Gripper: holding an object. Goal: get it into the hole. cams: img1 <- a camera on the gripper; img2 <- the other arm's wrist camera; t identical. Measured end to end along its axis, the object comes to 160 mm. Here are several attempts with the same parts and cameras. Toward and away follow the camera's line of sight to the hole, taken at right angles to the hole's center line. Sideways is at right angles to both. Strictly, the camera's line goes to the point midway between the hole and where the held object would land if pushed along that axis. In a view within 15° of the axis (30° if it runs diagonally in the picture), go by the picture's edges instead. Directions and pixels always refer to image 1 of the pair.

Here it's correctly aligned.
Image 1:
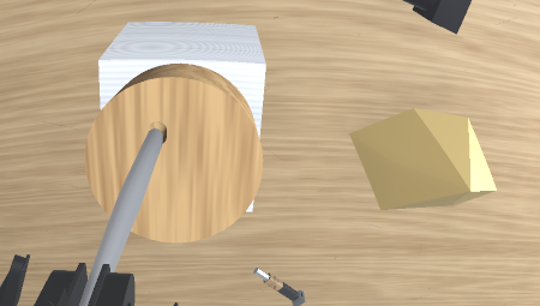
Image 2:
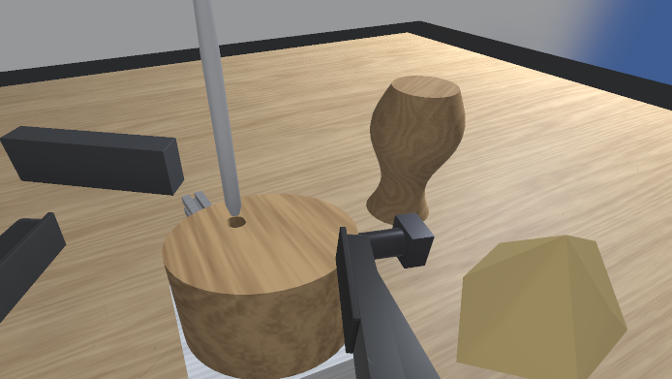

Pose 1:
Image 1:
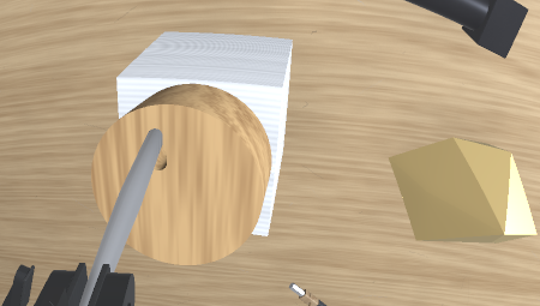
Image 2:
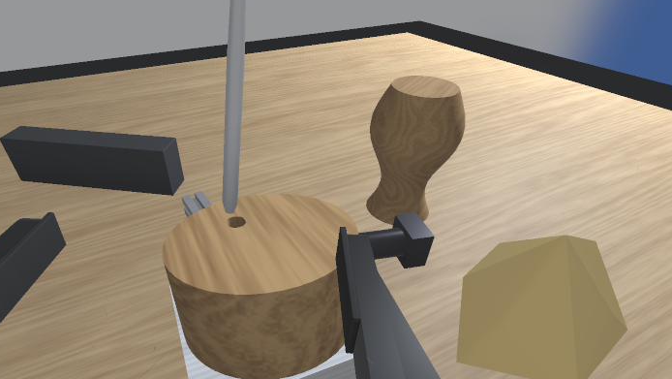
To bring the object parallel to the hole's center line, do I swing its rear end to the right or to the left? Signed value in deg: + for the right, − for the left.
-11
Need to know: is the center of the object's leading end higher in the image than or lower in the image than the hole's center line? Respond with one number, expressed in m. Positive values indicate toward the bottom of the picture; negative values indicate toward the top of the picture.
-0.0102
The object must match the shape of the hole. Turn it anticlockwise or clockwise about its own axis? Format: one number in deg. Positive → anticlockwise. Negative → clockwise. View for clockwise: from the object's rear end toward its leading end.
1
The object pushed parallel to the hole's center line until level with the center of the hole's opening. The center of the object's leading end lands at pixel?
(156, 135)

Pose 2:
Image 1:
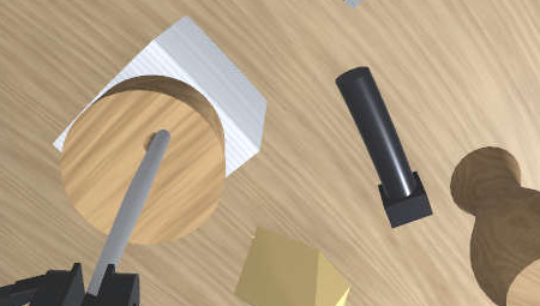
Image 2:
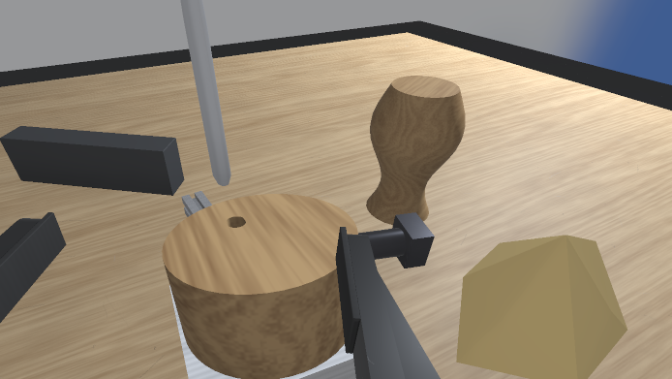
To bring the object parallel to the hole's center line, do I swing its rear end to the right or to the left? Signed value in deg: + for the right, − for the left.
1
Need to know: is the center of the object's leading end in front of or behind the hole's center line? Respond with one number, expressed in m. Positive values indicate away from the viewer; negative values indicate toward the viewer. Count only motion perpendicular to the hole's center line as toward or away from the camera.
-0.0090
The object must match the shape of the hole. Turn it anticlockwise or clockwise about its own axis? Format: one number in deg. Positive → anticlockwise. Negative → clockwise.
-22
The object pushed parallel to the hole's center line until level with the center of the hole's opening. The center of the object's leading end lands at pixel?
(167, 127)

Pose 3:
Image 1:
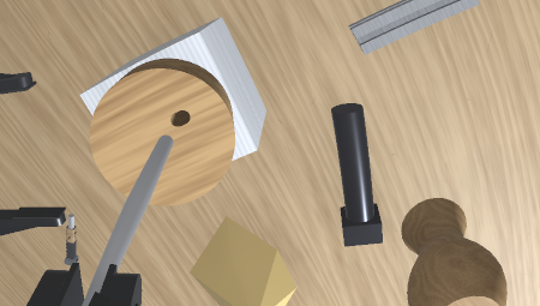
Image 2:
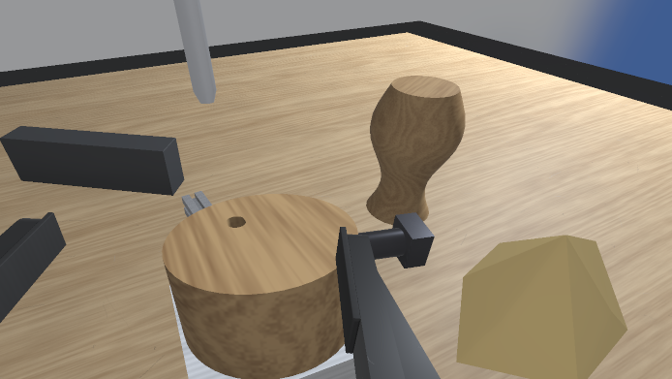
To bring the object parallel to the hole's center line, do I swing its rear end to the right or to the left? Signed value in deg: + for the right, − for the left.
2
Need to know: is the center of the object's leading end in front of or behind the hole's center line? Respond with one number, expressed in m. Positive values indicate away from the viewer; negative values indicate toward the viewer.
-0.0023
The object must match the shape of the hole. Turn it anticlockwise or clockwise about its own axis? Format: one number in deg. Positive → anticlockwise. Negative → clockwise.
-34
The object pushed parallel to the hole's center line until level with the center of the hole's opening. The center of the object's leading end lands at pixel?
(176, 112)

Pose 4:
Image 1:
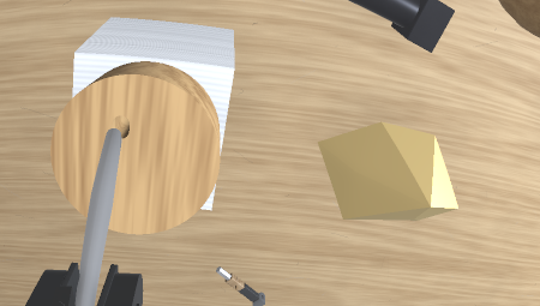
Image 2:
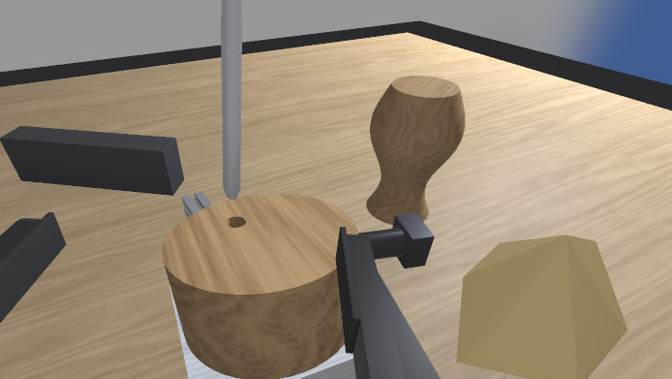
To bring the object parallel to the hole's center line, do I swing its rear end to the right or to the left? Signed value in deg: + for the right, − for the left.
-8
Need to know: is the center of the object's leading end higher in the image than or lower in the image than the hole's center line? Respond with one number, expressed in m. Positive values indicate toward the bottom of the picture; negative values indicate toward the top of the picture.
0.0001
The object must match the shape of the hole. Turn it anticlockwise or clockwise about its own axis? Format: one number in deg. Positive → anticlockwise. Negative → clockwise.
-6
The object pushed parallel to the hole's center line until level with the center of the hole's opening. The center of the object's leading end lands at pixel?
(120, 127)
